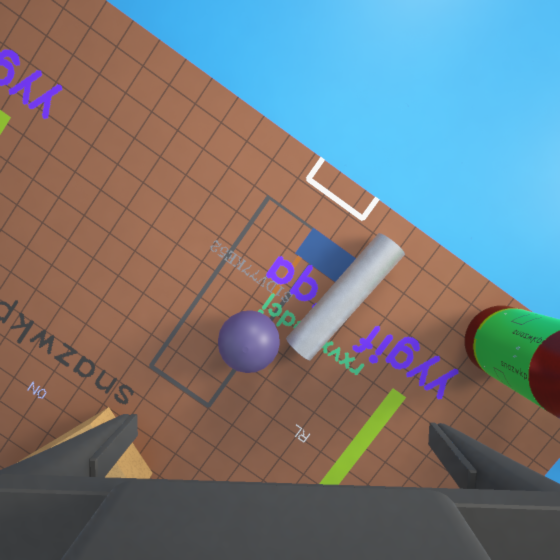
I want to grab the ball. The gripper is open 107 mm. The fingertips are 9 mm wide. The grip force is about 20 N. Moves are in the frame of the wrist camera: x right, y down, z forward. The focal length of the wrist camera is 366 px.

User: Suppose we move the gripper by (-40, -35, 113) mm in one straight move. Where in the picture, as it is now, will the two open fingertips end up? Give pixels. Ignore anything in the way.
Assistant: (142, 307) and (300, 311)

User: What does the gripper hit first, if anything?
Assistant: Nothing
